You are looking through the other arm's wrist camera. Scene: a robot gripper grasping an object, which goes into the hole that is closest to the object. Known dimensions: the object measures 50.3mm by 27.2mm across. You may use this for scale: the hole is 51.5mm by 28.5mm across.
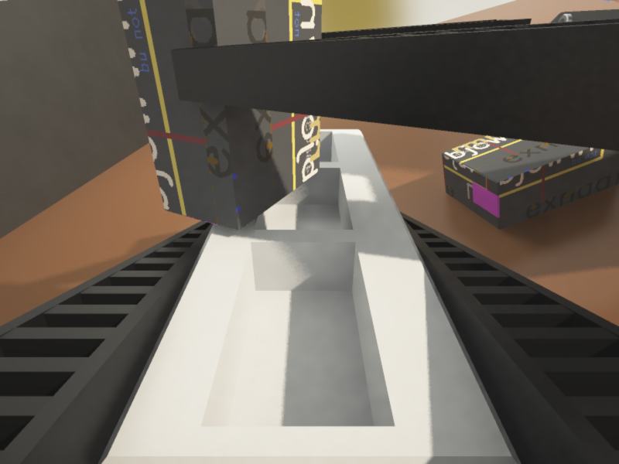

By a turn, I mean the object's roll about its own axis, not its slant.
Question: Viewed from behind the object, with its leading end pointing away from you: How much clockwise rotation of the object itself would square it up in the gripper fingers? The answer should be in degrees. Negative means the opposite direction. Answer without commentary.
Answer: -27

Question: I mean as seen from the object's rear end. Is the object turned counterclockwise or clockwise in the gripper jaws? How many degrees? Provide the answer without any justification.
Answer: Clockwise, 27 degrees

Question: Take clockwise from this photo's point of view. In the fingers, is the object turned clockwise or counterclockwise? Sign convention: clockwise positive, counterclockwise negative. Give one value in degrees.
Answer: 27

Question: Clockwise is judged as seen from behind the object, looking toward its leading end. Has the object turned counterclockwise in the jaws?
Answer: No
